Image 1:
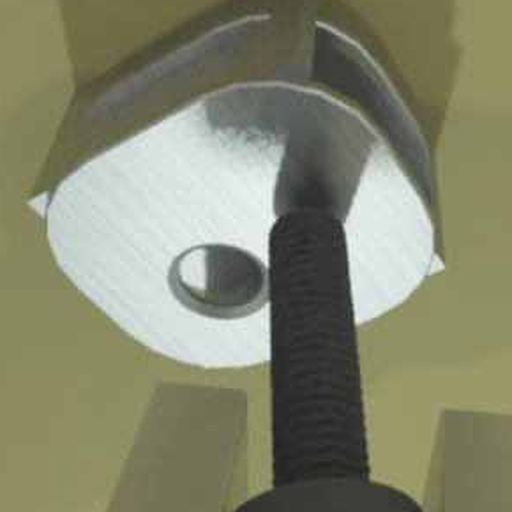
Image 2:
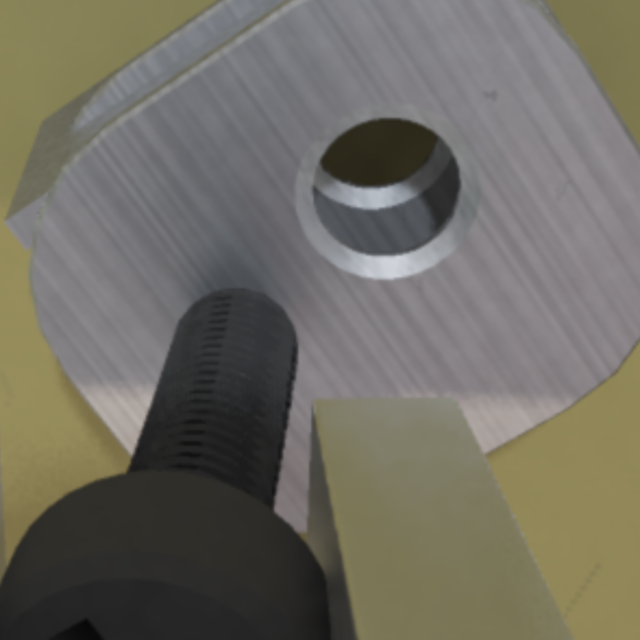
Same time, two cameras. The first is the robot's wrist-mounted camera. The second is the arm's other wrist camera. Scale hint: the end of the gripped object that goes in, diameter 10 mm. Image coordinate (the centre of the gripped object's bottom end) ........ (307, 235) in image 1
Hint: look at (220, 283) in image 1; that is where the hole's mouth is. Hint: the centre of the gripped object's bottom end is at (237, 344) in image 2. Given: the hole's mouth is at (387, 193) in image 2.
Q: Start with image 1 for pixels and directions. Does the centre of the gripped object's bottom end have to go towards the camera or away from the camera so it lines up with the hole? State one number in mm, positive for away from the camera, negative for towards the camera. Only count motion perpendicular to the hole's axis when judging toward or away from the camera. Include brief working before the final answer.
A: Image 1: tip at (307, 235), hole at (220, 283)
Image 2: tip at (237, 344), hole at (387, 193)
Let g be the gap along the axis, d the offset away from image 1's camera, and s the offset to the right in image 1
s ≈ 10.2 mm
In image 1 it looks -7.6 mm out along the axis: 0.69 g + 0.72 d - 0.04 s = -7.6
In image 2 it looks 9.0 mm out along the axis: 0.35 g - 0.88 d - 0.31 s = 9.0
Solving: g = 2.8 mm, d = -12.7 mm
Answer: 12.7
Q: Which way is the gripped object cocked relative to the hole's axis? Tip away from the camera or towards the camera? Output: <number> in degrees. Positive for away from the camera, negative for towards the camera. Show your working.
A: If it were straight, the gripped object would be seen about 40° from end-on
It's seen about 43° from end-on
Its tail end leans 43 - 40 = 3° away from the camera, so its tip points towards the camera
Answer: -3
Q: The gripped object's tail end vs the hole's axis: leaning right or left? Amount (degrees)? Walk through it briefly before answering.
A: Tip at (307, 235)
30 mm back along its center line: (319, 435)
If it were straight, that would be at (293, 427)
The difference has a component of 27.0 px right
At about 9.87 px/mm, that's 27.0 / 9.87 = 2.7 mm
Its tail end leans asin(2.7 / 30) = 5° that way, so its tip points left
Answer: Right, 5°
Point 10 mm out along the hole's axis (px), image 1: (211, 336)
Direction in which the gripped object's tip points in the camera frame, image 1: [-0.10, -0.74, 0.66]
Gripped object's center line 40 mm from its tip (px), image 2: (169, 612)
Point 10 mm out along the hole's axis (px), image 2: (397, 240)
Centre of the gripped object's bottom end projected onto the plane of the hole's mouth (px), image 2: (237, 329)
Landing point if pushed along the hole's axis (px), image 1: (308, 221)
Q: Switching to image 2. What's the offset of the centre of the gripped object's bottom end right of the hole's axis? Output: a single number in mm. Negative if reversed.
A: -12.5
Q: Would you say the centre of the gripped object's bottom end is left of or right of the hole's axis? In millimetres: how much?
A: Left, 12.5 mm
